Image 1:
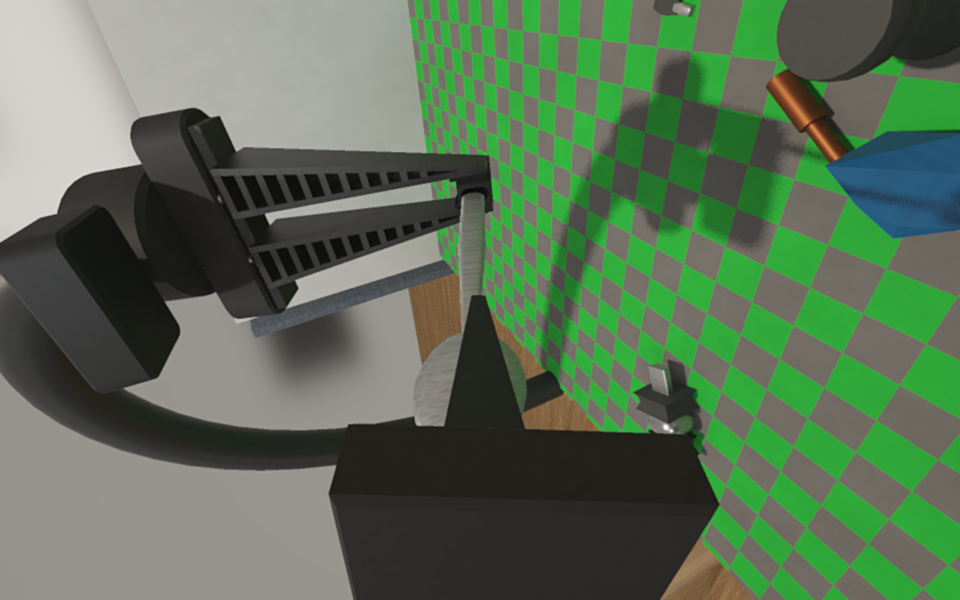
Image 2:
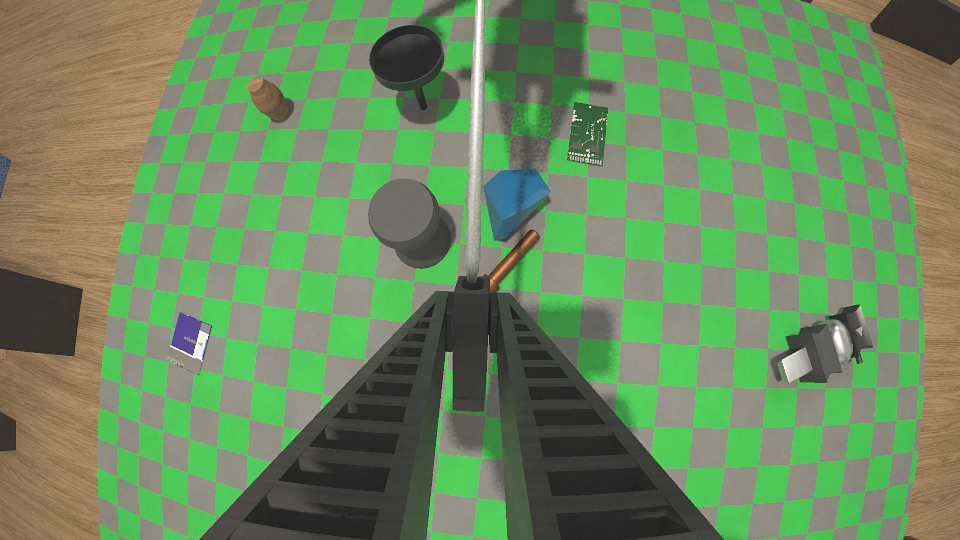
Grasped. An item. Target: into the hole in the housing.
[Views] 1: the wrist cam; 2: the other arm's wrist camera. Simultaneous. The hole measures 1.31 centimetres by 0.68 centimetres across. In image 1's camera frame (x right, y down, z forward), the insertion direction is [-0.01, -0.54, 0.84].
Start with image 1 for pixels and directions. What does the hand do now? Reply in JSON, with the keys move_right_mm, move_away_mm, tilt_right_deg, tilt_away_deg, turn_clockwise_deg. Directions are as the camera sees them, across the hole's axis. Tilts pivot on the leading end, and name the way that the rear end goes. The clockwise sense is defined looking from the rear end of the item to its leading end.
{"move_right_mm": 0.8, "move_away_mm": 0.0, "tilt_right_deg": 0, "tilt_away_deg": 0, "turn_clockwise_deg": 0}

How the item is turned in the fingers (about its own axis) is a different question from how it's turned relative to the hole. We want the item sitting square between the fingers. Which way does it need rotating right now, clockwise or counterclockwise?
It needs rotating clockwise, by 9°.

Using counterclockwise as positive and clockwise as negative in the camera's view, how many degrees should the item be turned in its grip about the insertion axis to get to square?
-9°

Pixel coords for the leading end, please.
(473,195)

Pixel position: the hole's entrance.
(474,194)

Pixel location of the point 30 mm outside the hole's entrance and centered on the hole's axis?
(474,221)

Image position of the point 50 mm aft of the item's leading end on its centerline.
(472,244)

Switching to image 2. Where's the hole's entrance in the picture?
(472,283)

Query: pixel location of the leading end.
(472,280)

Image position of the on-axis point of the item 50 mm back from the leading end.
(477,115)

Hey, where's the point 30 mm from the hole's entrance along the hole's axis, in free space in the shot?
(475,187)

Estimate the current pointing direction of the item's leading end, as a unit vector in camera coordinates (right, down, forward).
[-0.03, 0.96, 0.28]

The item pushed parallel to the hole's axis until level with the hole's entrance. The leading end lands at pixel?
(472,284)

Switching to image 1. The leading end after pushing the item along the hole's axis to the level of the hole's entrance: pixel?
(473,194)
